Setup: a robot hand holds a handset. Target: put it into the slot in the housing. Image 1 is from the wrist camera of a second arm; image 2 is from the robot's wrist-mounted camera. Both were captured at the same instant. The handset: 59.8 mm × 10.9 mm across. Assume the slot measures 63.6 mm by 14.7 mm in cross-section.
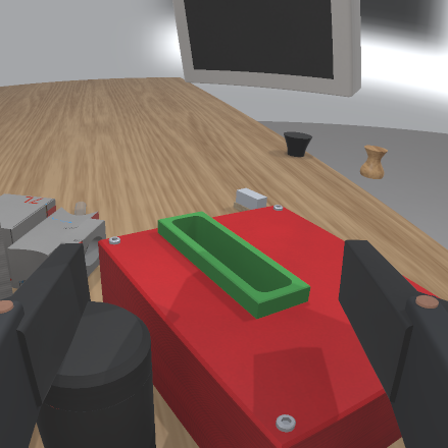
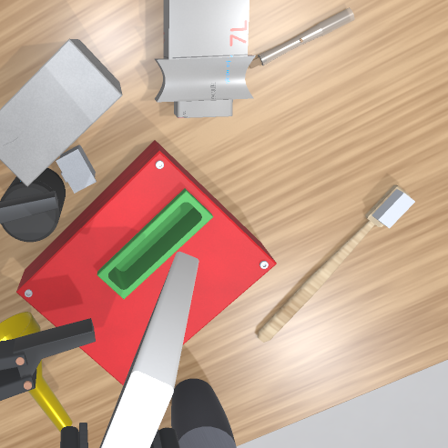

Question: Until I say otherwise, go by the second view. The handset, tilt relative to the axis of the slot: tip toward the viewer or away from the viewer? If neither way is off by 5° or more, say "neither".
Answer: Away
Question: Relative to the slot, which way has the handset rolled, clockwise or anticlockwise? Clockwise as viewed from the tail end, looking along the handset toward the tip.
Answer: Anticlockwise
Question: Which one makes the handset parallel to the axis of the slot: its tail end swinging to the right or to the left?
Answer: Right
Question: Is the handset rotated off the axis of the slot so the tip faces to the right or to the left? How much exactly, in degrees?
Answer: 9° right
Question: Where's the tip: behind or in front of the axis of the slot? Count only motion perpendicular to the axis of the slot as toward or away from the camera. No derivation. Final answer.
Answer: Behind
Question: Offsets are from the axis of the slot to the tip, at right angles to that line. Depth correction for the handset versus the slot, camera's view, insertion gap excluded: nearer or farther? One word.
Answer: nearer
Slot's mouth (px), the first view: (225, 248)
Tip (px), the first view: (267, 83)
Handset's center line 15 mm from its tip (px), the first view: (263, 38)
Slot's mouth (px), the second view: (154, 246)
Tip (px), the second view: (165, 312)
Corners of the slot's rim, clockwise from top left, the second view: (105, 275), (186, 199), (204, 217), (123, 292)
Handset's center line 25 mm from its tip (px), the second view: (159, 331)
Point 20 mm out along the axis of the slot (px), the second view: (156, 259)
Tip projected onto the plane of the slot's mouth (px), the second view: (155, 263)
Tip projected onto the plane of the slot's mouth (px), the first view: (252, 251)
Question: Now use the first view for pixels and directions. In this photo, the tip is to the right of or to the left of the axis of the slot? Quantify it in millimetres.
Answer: 10.0 mm right
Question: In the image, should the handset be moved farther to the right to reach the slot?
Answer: No
